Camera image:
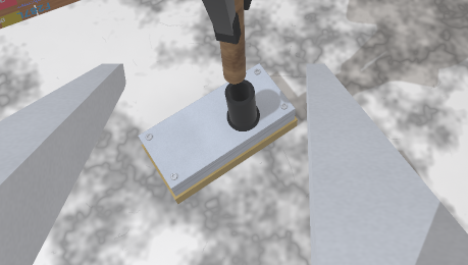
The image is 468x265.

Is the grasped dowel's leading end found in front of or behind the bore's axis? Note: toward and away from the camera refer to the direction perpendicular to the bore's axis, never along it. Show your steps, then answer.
Tip at (234,75), bore at (239,91)
Gap along the axis ≈ 31.5 mm
Pushed straight in, it lands at (238,100)
Its miss has a component of 7.9 px toward the viewer
Scale that way ≈ 1.45 px/mm
Offset = 7.9 / 1.45 = 5.4 mm
=> in front

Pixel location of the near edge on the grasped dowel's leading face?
(235,82)

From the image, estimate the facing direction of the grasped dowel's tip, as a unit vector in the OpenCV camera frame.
[-0.07, 0.47, 0.88]

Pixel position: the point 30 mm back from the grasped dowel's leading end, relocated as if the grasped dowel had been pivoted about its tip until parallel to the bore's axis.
(230,46)

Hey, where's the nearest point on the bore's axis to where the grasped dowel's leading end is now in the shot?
(236,66)

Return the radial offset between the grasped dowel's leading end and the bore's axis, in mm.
5.6 mm
